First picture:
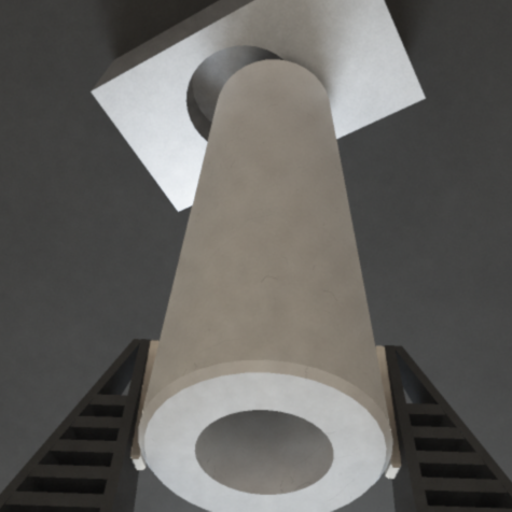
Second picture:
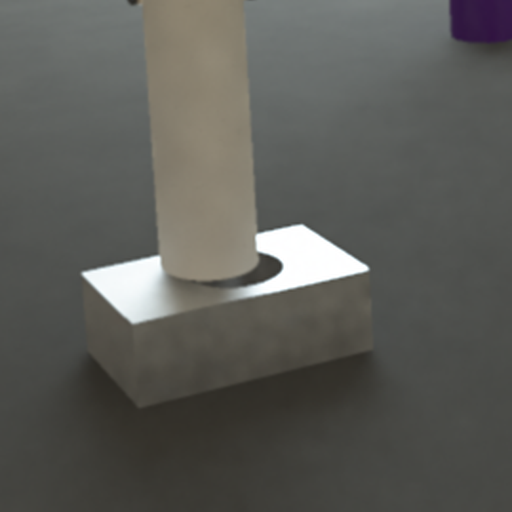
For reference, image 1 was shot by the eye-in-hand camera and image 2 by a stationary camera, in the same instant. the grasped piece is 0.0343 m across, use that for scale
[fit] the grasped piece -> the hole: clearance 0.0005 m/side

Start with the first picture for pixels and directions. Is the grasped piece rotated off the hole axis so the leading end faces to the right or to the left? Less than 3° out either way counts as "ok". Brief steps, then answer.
Leading end at (273, 114)
50 mm back along its center line: (270, 206)
If it were straight, that would be at (272, 205)
The difference has a component of 1.3 px to the left
At about 4.45 px/mm, that's 1.3 / 4.45 = 0.3 mm
Its back end leans asin(0.3 / 50) = 0° that way
Answer: ok
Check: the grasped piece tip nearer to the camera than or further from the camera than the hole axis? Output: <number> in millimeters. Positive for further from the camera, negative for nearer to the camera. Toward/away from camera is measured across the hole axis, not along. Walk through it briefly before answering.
The first picture: leading end at (273, 114), hole at (244, 103)
The second picture: leading end at (209, 261), hole at (233, 267)
Let g be the gap along the axis, d the offset away from the first picture's camera, and s the offset to the right in the first picture
s ≈ 8.7 mm
In the first picture it looks 2.4 mm out along the axis: 0.39 g + 0.92 d - 0.06 s = 2.4
In the second picture it looks 2.7 mm out along the axis: 0.93 g + 0.37 d + 0.05 s = 2.7
Solving: g = 1.4 mm, d = 2.6 mm
Answer: +2.6
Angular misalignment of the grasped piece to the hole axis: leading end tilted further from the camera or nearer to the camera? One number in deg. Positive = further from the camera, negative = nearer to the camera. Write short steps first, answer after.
Leading end at (273, 114)
50 mm back along its center line: (270, 206)
If it were straight, that would be at (272, 205)
The difference has a component of 0.4 px further from the camera
At about 3.73 px/mm, that's 0.4 / 3.73 = 0.1 mm
Its back end leans asin(0.1 / 50) = 0° that way
Answer: 0
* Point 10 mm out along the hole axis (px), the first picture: (243, 117)
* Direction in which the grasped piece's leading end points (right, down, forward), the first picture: [0.05, -0.52, 0.85]
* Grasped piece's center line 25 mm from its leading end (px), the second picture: (204, 192)
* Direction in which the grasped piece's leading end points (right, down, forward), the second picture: [0.07, 0.99, 0.15]
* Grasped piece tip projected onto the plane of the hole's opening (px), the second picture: (209, 265)
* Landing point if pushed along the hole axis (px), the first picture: (273, 113)
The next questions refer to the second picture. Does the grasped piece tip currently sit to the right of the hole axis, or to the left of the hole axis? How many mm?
8.2 mm left
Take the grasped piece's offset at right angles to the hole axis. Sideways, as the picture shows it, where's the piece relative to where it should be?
Too far left
